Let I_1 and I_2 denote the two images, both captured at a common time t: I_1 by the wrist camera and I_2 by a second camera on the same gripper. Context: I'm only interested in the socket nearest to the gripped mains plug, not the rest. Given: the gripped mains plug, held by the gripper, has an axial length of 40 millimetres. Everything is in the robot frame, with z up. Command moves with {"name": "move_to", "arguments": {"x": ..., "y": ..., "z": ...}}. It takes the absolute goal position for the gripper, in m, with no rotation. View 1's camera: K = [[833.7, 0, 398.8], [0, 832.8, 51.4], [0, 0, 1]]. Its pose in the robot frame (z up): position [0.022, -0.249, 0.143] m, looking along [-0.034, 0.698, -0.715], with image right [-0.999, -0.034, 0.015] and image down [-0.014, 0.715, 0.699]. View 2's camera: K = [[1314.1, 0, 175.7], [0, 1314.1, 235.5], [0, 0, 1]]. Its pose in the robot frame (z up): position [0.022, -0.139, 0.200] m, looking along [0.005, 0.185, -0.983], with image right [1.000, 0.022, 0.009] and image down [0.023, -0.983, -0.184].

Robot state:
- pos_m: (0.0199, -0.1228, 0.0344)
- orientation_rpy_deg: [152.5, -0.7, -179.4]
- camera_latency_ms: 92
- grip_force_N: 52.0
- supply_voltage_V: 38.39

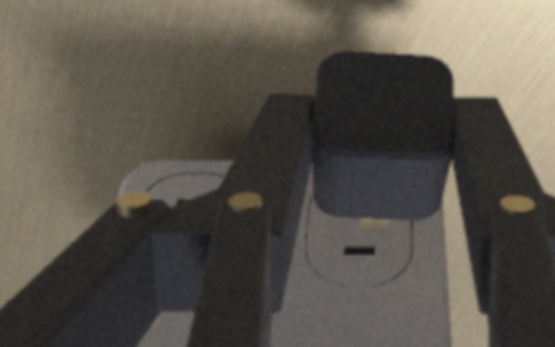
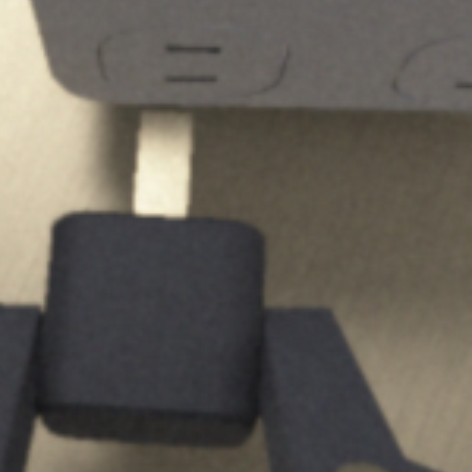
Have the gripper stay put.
{"name": "move_to", "arguments": {"x": 0.0199, "y": -0.1228, "z": 0.0344}}
